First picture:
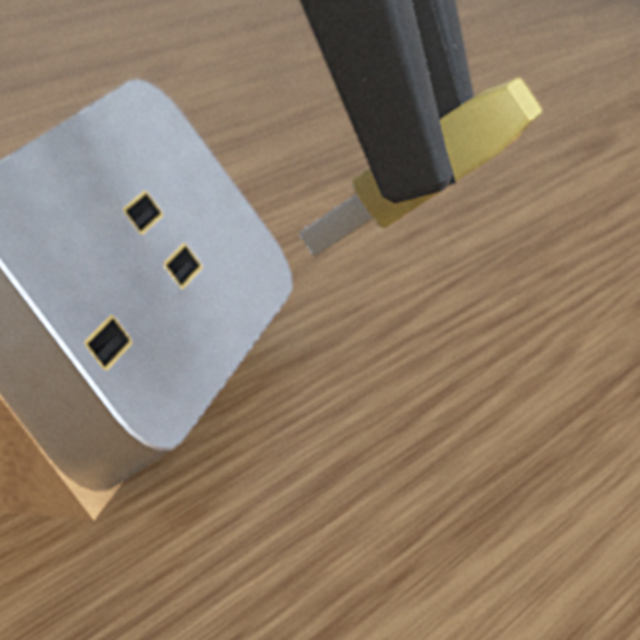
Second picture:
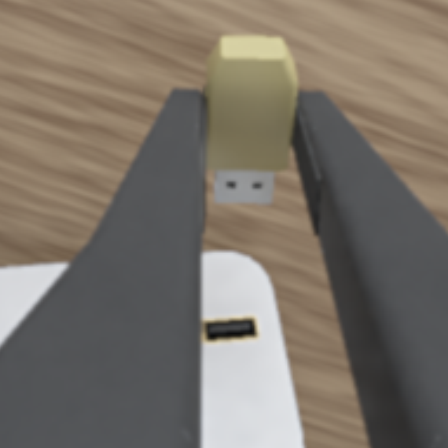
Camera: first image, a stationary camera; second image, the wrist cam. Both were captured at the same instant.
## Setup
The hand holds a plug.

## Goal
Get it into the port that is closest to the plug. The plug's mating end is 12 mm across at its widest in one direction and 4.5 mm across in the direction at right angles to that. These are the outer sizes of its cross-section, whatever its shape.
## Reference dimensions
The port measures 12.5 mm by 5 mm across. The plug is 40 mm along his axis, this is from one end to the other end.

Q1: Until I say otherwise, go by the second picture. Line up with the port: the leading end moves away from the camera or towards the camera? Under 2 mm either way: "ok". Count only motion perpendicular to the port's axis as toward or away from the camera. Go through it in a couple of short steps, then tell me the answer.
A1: The second picture: leading end at [242, 194], port at [230, 329]
The first picture: leading end at [317, 237], port at [108, 342]
Let g be the gap along the axis, d the offset away from the second picture's camera, and s the offset to the right in the second picture
s ≈ 0.7 mm
In the second picture it looks 25.0 mm out along the axis: 0.5 g + 0.87 d = 25.0
In the first picture it looks 35.7 mm out along the axis: 0.87 g - 0.05 d - 0.49 s = 35.7
Solving: g = 41.7 mm, d = 4.8 mm
Answer: Towards
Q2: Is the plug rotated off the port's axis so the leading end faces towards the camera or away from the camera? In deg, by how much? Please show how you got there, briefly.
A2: If it were straight, the plug would be seen about 39° from end-on
It's seen about 39° from end-on
Its back end leans 39 - 39 = 0°
Answer: 0 degrees
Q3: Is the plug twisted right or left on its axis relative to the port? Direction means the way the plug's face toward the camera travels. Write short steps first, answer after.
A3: Across its leading end, its midline runs from [214, 194] to [271, 195]
Matched to the port, that would run from [214, 196] to [270, 193]
So it's rolled about 6° left
Answer: Left
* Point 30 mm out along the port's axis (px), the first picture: [246, 249]
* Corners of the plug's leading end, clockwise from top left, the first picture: [297, 233], [320, 218], [336, 241], [314, 258]
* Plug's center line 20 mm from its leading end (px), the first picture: [419, 169]
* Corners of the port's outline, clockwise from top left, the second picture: [203, 321], [255, 316], [258, 337], [205, 342]
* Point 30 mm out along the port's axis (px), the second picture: [235, 249]
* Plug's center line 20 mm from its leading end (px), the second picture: [247, 126]
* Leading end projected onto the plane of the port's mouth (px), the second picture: [234, 310]
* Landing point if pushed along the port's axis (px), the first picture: [121, 368]
